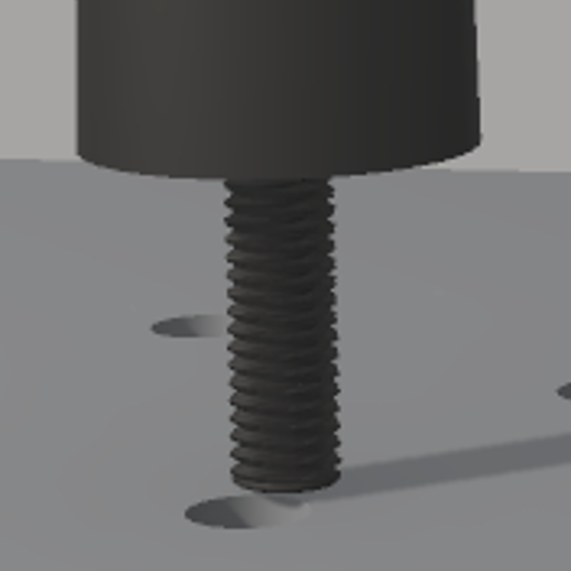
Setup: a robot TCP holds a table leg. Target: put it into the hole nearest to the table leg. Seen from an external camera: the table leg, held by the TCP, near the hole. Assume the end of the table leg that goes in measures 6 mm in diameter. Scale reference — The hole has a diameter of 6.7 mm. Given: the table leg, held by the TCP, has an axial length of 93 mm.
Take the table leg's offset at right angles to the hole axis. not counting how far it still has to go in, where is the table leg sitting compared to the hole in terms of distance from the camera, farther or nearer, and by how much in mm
farther, 3.8 mm
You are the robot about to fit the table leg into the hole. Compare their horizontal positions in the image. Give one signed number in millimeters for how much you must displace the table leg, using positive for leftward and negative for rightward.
+2.0 mm
